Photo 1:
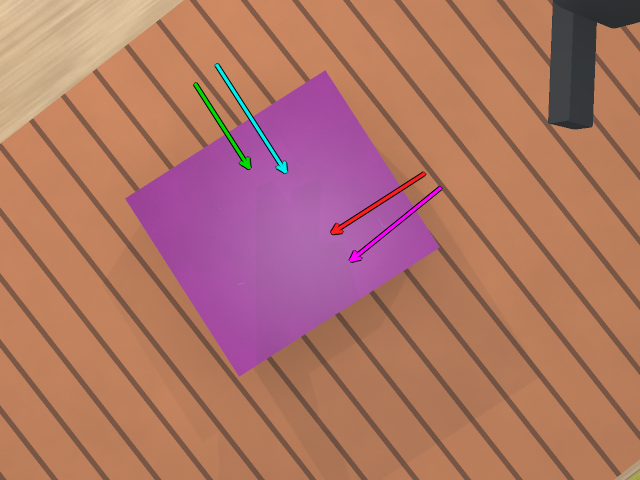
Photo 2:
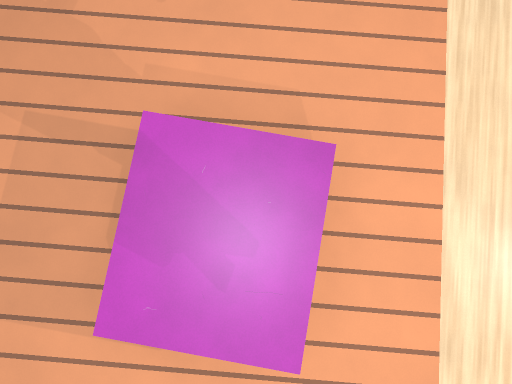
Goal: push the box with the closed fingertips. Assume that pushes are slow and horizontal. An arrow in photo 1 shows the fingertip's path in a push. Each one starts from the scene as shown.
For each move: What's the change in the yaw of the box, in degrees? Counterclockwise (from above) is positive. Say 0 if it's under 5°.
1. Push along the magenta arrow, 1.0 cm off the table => -20
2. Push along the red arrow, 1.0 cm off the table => -12
